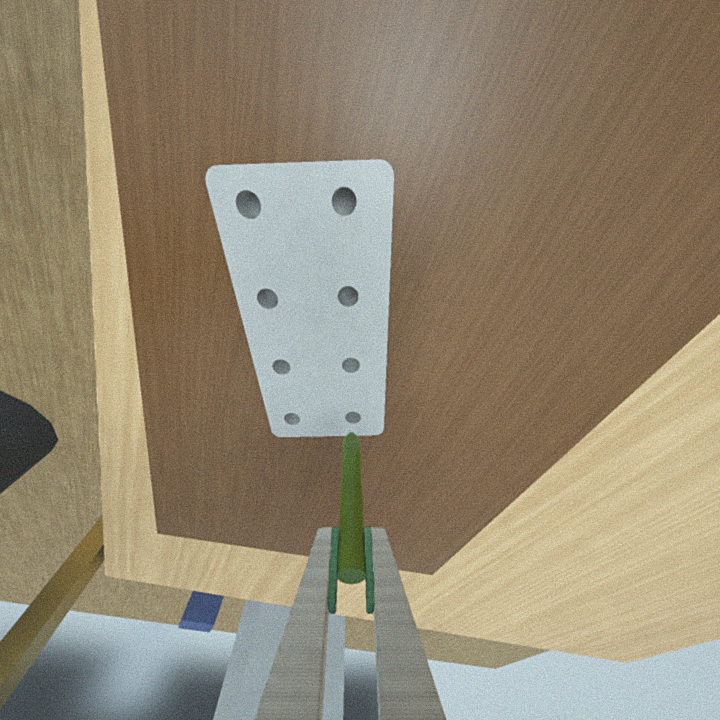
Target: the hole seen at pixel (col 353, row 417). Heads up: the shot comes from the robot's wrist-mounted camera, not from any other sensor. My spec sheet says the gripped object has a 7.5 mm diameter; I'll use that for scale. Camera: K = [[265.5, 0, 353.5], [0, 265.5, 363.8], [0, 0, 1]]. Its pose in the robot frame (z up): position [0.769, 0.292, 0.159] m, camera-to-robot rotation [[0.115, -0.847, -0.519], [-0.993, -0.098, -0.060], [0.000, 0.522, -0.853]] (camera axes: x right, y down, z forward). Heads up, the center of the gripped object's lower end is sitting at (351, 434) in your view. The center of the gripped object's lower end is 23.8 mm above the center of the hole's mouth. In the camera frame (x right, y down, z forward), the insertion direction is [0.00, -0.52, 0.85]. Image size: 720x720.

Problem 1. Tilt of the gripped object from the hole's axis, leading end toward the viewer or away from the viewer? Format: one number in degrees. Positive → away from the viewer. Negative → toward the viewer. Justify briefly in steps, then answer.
Leading end at (351, 434)
50 mm back along its center line: (351, 557)
If it were straight, that would be at (350, 567)
The difference has a component of 8.5 px toward the viewer
At about 1.67 px/mm, that's 8.5 / 1.67 = 5.1 mm
Its back end leans asin(5.1 / 50) = 6° that way, so its leading end points away from the viewer
Answer: +6
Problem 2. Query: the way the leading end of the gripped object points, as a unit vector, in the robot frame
[-0.10, 0.00, -0.99]
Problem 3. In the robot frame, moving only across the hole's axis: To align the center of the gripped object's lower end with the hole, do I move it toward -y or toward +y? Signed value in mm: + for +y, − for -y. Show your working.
Move to the right ≈ 0.7 mm, along [0.11, -0.99, 0.00]
Move away from the viewer ≈ 12.1 mm, along [-0.99, -0.11, 0.00]
y: 0.7 × -0.99 + 12.1 × -0.11 = -2.0 mm
Answer: -2.0
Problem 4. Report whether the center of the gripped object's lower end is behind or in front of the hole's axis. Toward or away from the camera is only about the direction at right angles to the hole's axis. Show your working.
Leading end at (351, 434), hole at (353, 417)
Gap along the axis ≈ 23.8 mm
Pushed straight in, it lands at (351, 400)
Its miss has a component of 17.5 px toward the viewer
Scale that way ≈ 1.44 px/mm
Offset = 17.5 / 1.44 = 12.2 mm
Answer: in front
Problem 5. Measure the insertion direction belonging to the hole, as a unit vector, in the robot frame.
[0.00, 0.00, -1.00]
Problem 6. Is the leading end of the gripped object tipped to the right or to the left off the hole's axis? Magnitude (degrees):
0°
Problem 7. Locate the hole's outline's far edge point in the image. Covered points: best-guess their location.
(353, 423)
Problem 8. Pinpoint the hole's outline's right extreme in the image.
(361, 417)
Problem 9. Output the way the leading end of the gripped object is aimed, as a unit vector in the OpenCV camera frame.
[-0.01, -0.43, 0.90]
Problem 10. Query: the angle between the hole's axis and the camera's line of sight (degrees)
43°
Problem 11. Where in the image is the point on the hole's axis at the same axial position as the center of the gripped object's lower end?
(352, 453)
